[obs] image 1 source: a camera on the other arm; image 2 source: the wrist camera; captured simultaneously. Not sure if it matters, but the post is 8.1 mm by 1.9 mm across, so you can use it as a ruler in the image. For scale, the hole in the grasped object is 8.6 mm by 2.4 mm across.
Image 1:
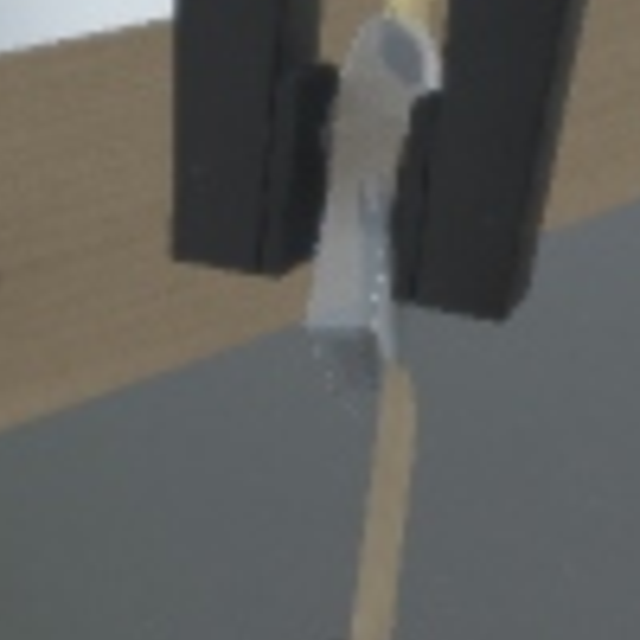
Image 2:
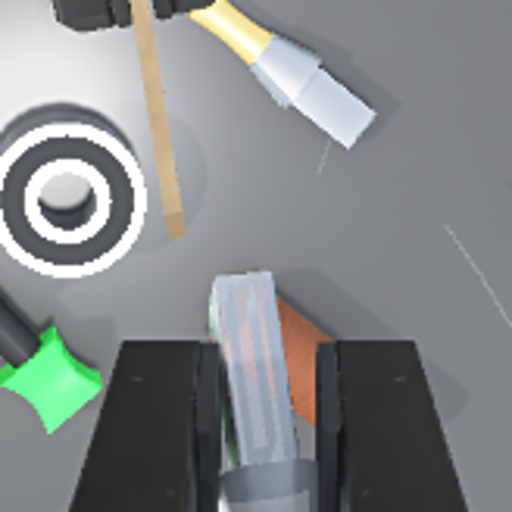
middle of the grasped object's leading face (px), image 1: (353, 364)
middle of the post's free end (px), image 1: (401, 392)
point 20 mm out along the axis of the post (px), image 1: (424, 209)
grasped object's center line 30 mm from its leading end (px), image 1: (394, 98)
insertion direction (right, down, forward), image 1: [-0.04, 0.88, -0.48]
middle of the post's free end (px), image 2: (175, 225)
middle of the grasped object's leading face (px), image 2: (239, 292)
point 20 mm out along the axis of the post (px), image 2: (205, 407)
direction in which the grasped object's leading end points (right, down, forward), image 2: [-0.14, -0.95, 0.30]
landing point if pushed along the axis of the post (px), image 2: (229, 235)
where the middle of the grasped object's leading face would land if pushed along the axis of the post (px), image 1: (344, 427)

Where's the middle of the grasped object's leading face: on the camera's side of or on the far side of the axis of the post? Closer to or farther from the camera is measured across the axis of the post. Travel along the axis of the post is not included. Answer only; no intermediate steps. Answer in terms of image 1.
far side

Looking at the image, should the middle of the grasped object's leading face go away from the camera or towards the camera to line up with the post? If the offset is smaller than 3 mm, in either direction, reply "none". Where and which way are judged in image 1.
towards

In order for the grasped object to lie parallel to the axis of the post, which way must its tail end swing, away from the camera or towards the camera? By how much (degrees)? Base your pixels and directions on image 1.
away, 4.5°

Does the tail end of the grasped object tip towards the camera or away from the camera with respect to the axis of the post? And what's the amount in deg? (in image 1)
towards, 4.5°

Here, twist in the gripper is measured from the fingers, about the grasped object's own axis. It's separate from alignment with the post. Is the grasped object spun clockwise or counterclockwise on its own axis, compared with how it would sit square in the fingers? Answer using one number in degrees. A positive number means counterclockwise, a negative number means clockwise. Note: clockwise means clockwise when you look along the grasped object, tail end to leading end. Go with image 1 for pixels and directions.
-5.0

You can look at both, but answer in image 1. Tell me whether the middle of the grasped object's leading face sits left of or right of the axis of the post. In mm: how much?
left, 5 mm

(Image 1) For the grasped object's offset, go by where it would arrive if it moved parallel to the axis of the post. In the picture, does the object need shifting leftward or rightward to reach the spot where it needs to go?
It needs shifting rightward.
